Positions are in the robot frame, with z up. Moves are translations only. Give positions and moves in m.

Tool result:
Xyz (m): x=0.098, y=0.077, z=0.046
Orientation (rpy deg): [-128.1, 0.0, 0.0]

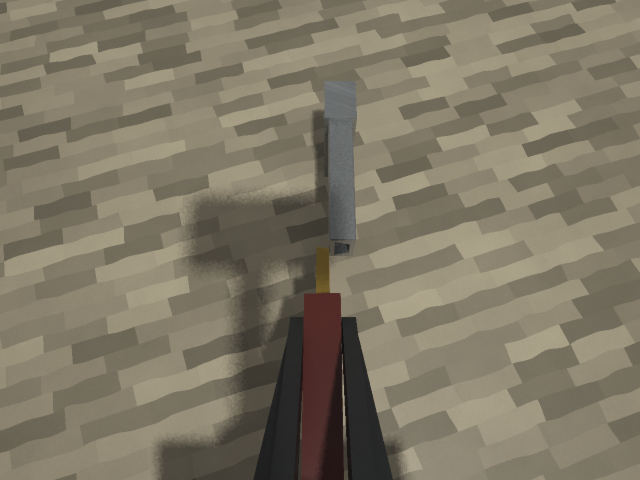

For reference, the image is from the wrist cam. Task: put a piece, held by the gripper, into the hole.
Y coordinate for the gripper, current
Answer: 0.077

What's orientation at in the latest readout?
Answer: [-128.1, 0.0, 0.0]
